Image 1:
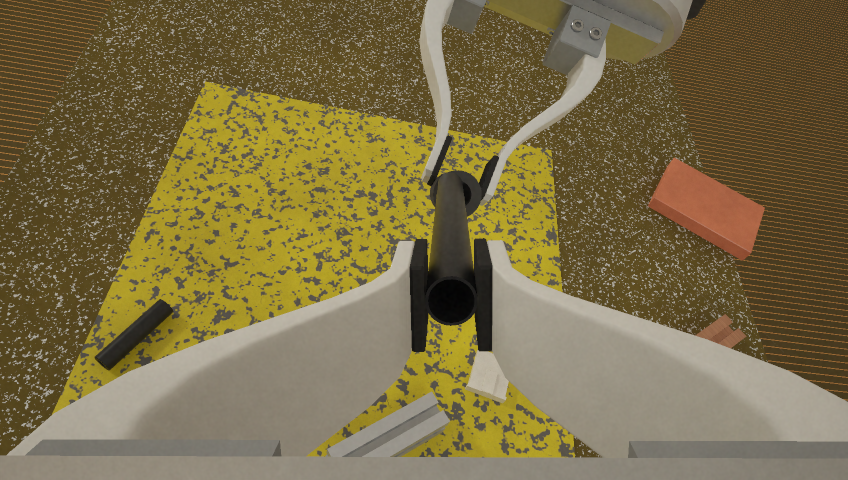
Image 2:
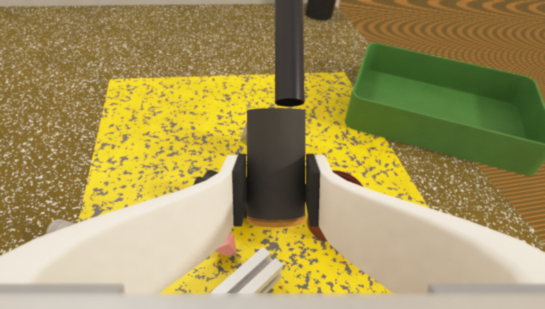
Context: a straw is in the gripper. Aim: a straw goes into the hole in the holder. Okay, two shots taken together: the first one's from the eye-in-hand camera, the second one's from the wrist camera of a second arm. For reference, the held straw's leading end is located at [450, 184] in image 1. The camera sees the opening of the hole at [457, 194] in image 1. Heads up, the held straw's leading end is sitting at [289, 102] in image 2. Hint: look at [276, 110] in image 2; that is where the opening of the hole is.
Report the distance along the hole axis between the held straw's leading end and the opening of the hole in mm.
2.1 mm

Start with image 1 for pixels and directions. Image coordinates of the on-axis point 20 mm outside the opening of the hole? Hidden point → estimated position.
[462, 195]

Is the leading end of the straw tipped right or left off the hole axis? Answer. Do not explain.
Right

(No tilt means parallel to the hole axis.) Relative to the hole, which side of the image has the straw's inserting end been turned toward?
Right

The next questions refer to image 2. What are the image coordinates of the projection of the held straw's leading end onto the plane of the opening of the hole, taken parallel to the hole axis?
[289, 109]

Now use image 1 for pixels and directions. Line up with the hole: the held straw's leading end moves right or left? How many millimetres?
2.8 mm right

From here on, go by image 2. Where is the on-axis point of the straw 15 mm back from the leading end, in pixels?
[289, 54]

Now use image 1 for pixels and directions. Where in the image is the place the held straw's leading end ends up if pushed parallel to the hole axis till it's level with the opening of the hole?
[449, 184]

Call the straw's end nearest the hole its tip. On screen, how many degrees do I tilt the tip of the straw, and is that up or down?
10°, down

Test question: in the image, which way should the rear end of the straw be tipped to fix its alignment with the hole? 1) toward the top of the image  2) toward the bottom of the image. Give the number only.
1

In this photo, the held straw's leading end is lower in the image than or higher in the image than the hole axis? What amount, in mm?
3.6 mm higher

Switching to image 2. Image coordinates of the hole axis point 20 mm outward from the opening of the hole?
[276, 43]

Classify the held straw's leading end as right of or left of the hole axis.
Right
